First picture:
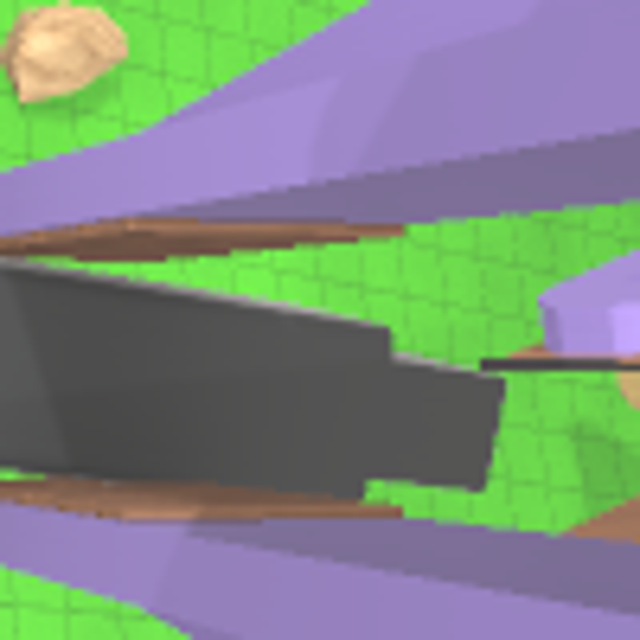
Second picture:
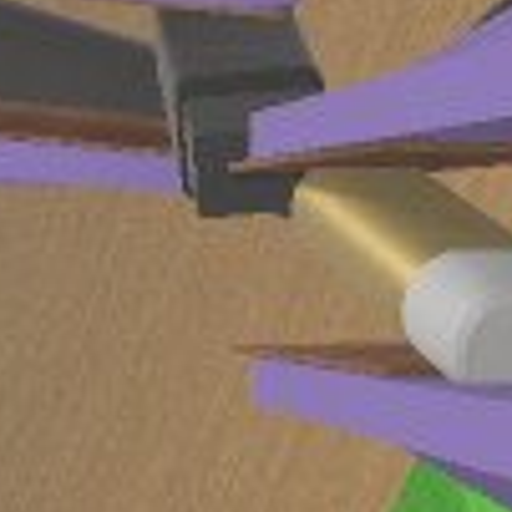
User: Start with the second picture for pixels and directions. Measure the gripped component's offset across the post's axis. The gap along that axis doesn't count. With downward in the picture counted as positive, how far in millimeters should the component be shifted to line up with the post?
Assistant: -4 mm

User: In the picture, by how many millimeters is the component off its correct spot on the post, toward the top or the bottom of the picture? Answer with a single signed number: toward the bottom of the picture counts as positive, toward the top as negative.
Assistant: +4 mm

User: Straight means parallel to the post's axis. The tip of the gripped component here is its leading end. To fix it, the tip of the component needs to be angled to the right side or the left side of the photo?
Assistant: It needs to be angled to the right side.

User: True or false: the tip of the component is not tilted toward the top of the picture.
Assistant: True
